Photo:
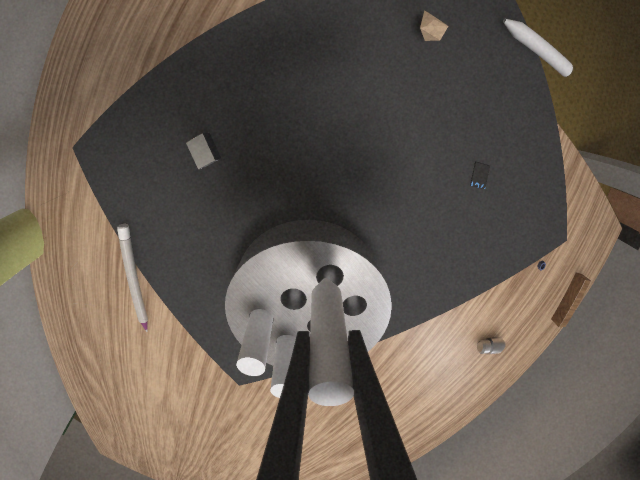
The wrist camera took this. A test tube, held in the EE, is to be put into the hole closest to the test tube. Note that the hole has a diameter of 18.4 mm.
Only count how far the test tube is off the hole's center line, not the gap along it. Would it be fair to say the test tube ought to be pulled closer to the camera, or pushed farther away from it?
pushed
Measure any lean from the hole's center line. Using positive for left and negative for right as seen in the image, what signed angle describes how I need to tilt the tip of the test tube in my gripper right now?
1.6°
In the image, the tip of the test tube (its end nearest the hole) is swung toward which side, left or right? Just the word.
right
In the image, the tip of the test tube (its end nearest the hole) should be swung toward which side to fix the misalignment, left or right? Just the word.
left
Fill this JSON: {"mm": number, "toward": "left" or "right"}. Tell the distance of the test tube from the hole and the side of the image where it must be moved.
{"mm": 3, "toward": "right"}
